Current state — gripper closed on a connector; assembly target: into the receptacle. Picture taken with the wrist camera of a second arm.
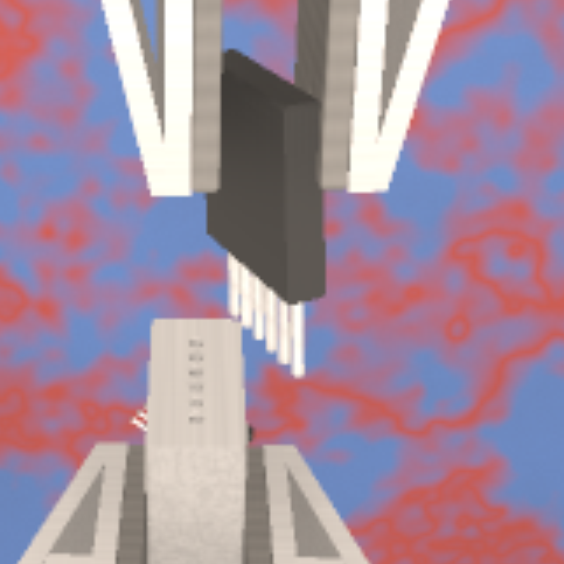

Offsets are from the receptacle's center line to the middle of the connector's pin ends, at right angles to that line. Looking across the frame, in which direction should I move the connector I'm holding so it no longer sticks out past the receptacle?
To the left.
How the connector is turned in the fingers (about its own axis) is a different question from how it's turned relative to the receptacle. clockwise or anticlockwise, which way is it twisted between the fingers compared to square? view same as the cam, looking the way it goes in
anticlockwise
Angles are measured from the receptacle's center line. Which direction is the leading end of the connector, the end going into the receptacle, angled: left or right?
right
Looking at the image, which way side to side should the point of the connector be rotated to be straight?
Left
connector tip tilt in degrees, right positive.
3
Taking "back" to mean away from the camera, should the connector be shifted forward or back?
back
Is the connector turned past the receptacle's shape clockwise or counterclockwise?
counterclockwise
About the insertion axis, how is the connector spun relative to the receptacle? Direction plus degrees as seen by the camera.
CCW 24°
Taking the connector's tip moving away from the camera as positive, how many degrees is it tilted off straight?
-3°
